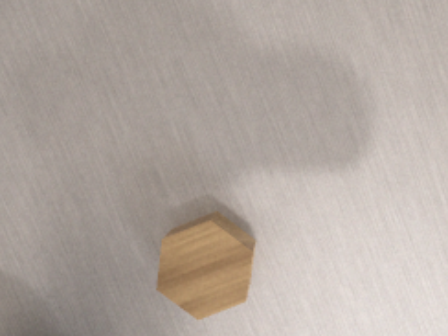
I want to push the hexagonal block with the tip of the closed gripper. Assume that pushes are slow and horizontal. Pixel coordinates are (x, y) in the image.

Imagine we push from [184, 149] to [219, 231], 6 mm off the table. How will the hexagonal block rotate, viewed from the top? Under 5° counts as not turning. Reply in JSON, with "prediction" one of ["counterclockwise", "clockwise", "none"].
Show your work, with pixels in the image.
In the image, it goes mostly down.
The center of mass is at [207, 264].
The push's line passes right of the center of mass.
Pushing down, right of the center of mass, turns it clockwise.
Answer: {"prediction": "clockwise"}
